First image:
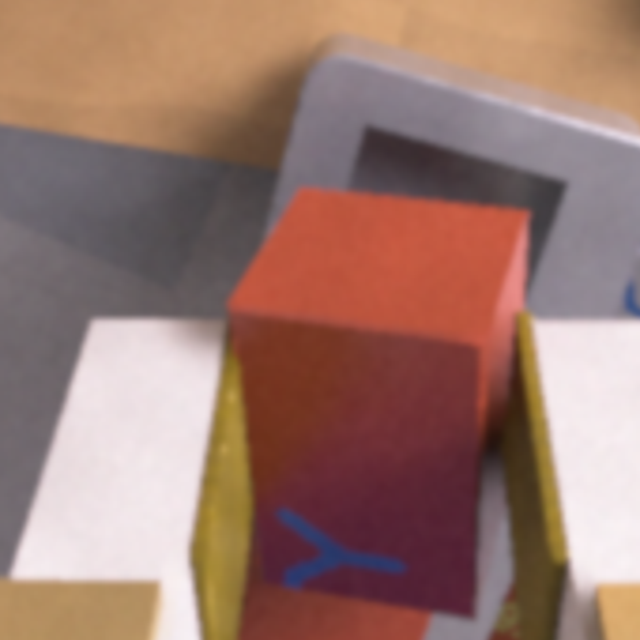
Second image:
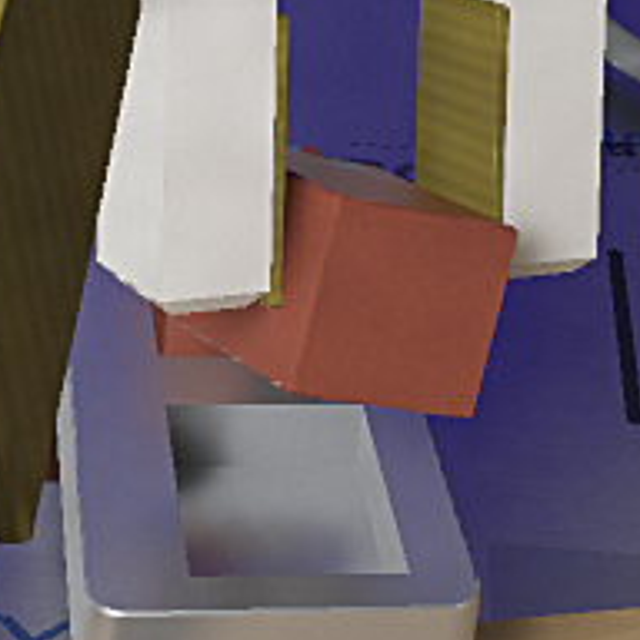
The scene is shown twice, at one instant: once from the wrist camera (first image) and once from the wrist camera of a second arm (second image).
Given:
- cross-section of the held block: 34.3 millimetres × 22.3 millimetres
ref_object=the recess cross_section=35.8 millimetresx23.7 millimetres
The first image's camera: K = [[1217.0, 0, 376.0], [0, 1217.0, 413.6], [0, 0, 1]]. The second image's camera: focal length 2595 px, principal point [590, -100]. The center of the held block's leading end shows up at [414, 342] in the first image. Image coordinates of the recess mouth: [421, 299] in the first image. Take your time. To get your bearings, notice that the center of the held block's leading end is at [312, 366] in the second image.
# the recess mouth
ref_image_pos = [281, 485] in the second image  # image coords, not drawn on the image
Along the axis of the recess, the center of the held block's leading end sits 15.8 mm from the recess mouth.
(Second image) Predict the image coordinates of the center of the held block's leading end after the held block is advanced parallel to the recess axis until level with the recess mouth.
[298, 488]
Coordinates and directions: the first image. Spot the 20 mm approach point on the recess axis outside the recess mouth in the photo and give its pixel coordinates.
[431, 369]
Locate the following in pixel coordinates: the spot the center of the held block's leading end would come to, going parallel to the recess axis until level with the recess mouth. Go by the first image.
[407, 289]
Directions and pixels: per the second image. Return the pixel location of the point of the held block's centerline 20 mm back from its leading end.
[356, 192]
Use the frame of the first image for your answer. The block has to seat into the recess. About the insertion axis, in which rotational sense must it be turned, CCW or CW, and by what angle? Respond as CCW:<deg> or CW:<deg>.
CW:16.0
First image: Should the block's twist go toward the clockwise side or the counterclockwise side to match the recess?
clockwise
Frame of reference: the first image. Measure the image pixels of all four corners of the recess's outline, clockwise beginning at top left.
[365, 123], [569, 181], [470, 454], [284, 408]
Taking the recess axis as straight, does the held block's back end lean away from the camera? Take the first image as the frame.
yes
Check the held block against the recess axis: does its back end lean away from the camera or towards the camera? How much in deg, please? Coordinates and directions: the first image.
away, 11.3°
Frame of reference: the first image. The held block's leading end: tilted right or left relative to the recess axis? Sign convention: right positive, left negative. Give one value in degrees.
17.6
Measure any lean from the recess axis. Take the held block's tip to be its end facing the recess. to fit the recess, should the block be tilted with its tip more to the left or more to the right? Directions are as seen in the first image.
left
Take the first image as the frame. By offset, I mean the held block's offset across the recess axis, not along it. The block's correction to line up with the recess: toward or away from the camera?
Away
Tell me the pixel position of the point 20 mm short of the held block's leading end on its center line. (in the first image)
[364, 467]
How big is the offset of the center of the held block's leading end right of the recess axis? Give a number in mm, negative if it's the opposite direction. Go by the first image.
-1.4
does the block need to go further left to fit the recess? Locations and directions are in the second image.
yes
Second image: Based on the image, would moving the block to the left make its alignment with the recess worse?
No
